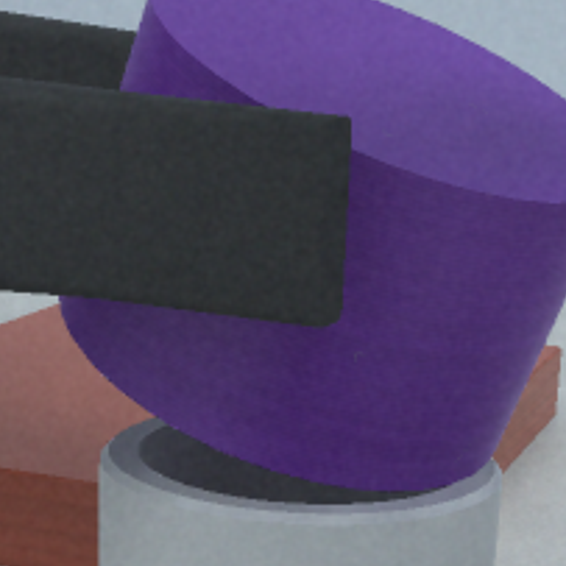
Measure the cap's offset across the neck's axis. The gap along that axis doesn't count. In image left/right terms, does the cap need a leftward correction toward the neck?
No
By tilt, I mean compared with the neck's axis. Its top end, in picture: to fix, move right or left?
left
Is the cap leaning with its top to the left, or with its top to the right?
Top to the right
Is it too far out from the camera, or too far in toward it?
Too far out from the camera, 5.1 mm.
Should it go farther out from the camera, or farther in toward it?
Farther in toward the camera, 5.1 mm.
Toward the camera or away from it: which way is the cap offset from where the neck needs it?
Away
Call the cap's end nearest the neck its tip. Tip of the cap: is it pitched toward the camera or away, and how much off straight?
Away, 14°
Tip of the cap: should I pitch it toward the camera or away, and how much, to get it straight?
Toward, 14°
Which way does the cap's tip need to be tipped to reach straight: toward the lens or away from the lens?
Toward the lens, by 14°.
